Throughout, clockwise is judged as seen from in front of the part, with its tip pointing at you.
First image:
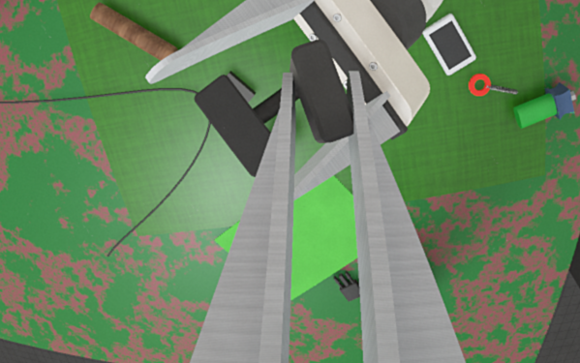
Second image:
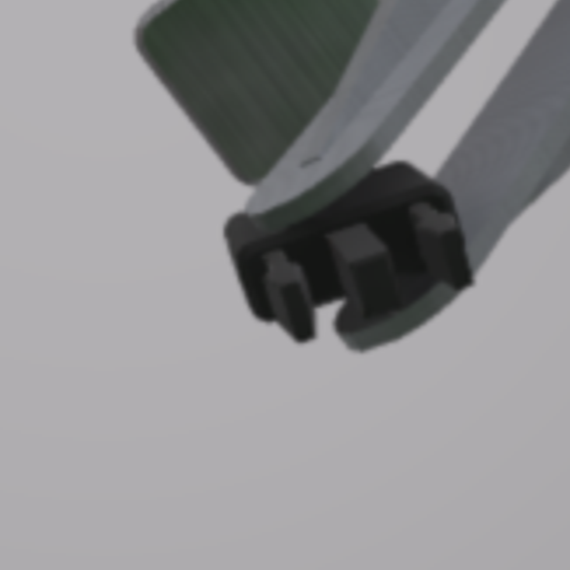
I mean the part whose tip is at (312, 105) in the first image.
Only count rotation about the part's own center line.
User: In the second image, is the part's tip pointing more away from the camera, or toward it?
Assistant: toward
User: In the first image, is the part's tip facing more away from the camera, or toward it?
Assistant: away
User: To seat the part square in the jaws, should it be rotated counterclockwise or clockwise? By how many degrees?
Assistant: 19 deg counterclockwise
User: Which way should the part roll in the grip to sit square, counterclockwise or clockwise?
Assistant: counterclockwise
